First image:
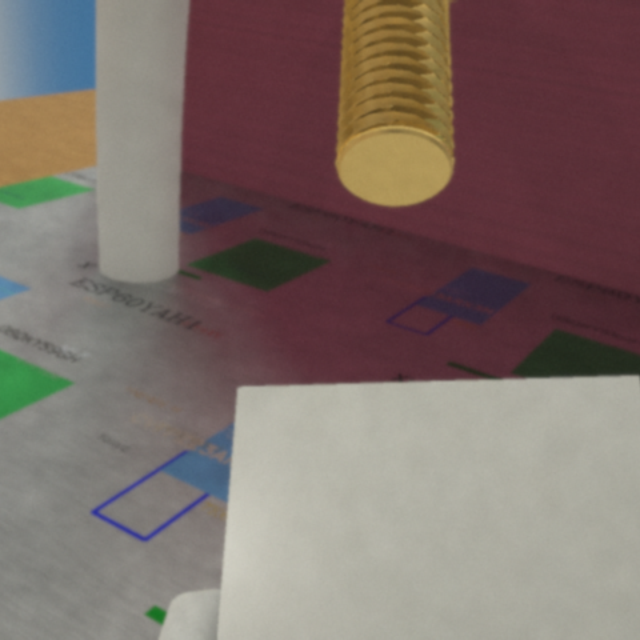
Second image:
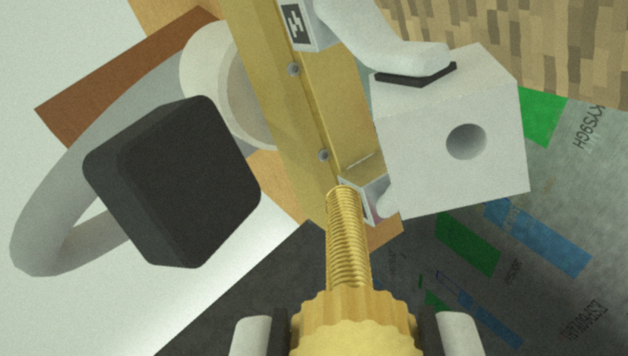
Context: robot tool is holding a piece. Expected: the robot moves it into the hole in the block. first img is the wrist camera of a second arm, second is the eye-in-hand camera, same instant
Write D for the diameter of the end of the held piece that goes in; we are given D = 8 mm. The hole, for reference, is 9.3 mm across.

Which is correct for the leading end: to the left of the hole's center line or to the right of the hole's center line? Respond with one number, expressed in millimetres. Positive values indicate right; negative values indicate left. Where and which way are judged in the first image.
-0.5
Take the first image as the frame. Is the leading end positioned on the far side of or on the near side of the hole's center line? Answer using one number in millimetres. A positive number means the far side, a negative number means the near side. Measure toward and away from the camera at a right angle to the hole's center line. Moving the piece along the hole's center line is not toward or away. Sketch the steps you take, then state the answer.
The first image: leading end at [395, 171], hole at [405, 464]
The second image: leading end at [343, 199], hole at [466, 142]
Let g be the gap along the axis, d the offset away from the first image's camera, and s the offset to the right in the first image
s ≈ -0.5 mm
In the first image it looks 19.1 mm out along the axis: 0.95 g - 0.31 d = 19.1
In the second image it looks -28.8 mm across the axis (right is positive): 0.98 d - 0.19 s = -28.8
Solving: g = 10.5 mm, d = -29.5 mm
=> -29.5
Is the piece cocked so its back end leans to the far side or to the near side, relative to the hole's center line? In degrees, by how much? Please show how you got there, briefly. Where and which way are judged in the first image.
Leading end at [395, 171]
10 mm back along its center line: [395, 65]
If it were straight, that would be at [393, 59]
The difference has a component of 5.4 px to the far side
At about 10.21 px/mm, that's 5.4 / 10.21 = 0.5 mm
Its back end leans asin(0.5 / 10) = 3° that way, so its leading end points to the near side
=> 3° to the far side
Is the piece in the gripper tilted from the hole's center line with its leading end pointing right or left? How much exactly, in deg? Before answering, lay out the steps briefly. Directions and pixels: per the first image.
Leading end at [395, 171]
10 mm back along its center line: [395, 65]
If it were straight, that would be at [393, 59]
The difference has a component of 2.2 px right
At about 13.89 px/mm, that's 2.2 / 13.89 = 0.2 mm
Its back end leans asin(0.2 / 10) = 1° that way, so its leading end points left
=> 1° left
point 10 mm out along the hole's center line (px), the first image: [403, 365]
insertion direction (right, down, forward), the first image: [-0.01, 0.89, -0.46]
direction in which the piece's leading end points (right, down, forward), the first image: [-0.03, 0.86, -0.51]
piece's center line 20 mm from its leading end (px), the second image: [347, 255]
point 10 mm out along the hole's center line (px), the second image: [476, 162]
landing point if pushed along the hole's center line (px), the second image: [343, 176]
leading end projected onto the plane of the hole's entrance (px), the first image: [396, 312]
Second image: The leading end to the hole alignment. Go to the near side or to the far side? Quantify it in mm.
2.1 mm to the near side
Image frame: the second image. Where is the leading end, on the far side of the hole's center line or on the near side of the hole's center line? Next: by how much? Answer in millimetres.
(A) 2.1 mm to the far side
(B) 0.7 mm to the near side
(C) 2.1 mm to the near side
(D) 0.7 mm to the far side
A
